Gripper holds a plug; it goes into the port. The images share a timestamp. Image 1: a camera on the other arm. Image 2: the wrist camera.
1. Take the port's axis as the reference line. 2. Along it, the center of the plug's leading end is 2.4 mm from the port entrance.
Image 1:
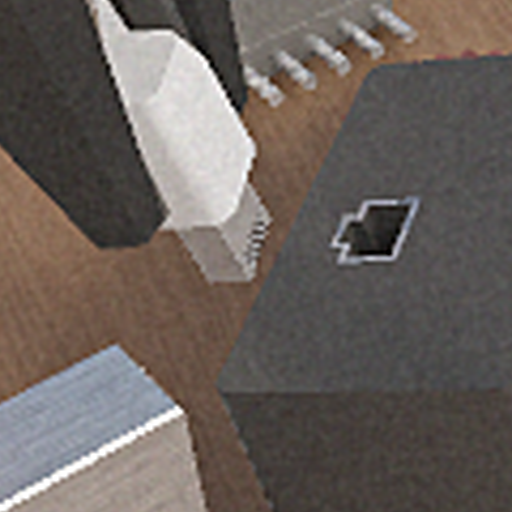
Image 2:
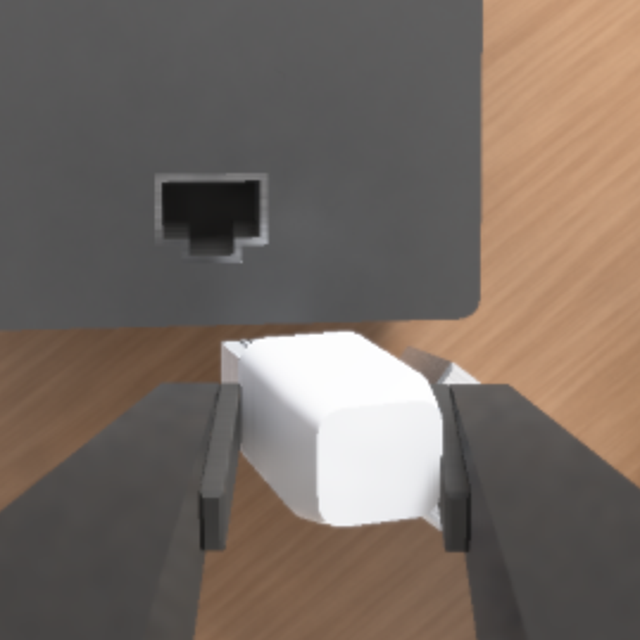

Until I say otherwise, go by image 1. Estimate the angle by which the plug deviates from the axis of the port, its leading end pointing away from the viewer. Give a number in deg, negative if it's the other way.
12
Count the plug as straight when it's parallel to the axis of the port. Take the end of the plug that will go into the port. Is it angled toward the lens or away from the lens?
Away from the lens
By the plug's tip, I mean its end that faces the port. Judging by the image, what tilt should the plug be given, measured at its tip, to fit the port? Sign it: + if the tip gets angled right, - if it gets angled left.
-6°
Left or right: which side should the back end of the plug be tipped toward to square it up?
Right
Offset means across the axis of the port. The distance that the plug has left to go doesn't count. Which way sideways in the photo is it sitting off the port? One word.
left
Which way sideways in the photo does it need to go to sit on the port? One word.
right
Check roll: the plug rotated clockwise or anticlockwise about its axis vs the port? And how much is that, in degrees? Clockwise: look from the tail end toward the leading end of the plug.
0 degrees
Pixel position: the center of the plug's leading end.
(240, 251)
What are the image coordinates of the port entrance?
(379, 230)
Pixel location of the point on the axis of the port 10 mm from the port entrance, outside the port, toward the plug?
(360, 175)
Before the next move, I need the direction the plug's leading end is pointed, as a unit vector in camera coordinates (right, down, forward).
[0.29, 0.59, 0.75]
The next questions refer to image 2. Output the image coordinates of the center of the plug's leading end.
(266, 364)
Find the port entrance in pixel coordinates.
(211, 209)
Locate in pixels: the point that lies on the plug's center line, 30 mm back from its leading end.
(348, 434)
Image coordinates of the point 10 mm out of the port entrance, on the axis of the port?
(213, 222)
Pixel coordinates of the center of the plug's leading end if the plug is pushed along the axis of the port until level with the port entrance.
(265, 359)
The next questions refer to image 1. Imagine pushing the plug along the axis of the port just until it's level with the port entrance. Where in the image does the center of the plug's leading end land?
(245, 264)
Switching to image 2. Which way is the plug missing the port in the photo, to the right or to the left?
It's missing it to the right.
